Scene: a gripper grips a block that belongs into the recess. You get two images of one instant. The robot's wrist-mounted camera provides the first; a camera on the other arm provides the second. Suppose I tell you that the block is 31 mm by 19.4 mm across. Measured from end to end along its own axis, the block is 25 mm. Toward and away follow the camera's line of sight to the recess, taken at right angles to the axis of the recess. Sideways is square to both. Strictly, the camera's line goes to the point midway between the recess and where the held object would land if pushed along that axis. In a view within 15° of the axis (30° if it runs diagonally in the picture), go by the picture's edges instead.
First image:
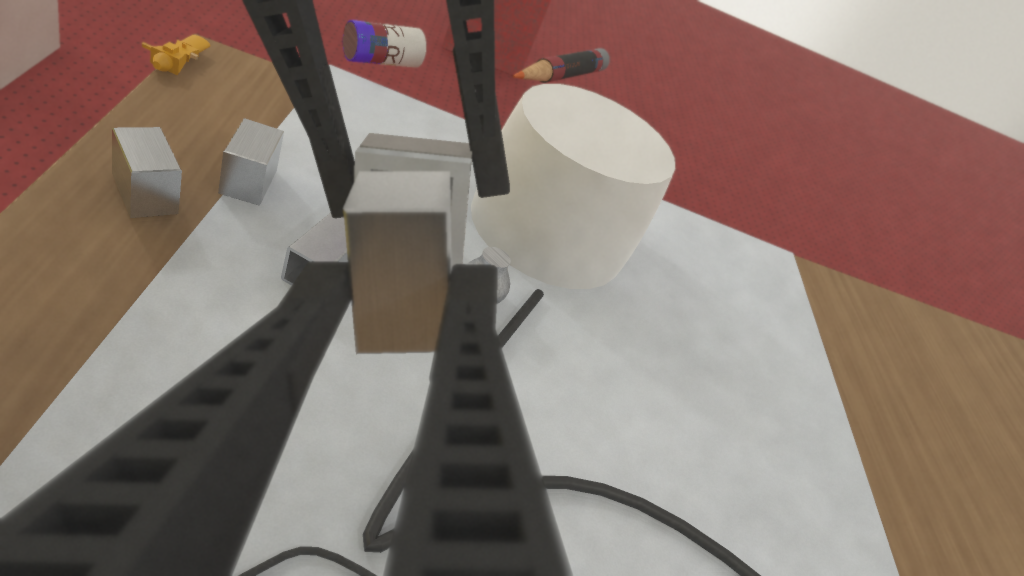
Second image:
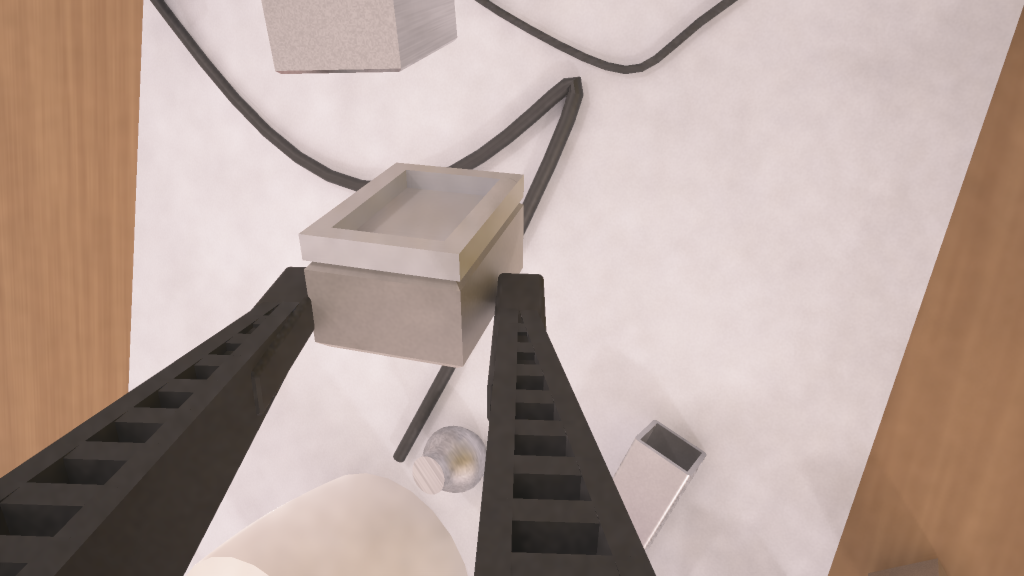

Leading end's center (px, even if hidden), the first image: (408, 237)
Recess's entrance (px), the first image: (409, 232)
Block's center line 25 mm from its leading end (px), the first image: (400, 285)
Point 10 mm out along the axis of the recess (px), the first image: (404, 246)
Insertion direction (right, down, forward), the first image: [-0.02, -0.42, 0.91]
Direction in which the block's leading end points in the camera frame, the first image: [-0.08, -0.43, 0.90]
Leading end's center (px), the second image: (376, 56)
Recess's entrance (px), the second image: (422, 201)
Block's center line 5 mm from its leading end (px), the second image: (371, 23)
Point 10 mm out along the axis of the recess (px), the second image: (419, 150)
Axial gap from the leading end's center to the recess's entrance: 28 mm
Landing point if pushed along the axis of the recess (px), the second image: (390, 218)
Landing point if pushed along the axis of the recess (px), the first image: (420, 199)

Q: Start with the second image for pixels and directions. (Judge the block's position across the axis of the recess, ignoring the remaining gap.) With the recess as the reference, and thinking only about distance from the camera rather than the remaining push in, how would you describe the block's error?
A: Closer to the camera than the target

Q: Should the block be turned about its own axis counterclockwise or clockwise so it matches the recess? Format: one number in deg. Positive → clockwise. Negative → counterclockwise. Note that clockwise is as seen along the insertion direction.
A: +5

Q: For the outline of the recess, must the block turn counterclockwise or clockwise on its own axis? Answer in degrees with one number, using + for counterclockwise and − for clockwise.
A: -5

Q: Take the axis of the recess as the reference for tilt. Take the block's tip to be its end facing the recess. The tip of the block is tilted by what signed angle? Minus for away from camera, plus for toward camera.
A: +2°

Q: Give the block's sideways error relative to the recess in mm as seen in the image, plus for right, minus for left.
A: -6 mm
